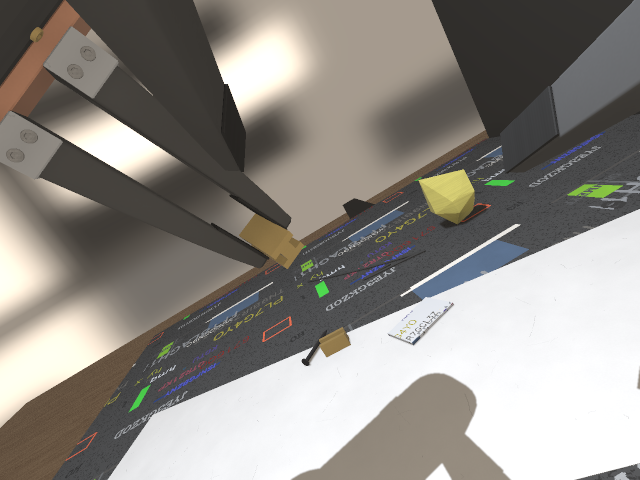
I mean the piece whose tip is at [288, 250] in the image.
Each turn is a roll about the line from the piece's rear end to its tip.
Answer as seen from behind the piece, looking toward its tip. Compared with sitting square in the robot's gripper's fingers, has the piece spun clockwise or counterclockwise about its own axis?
counterclockwise

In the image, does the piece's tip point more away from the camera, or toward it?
toward
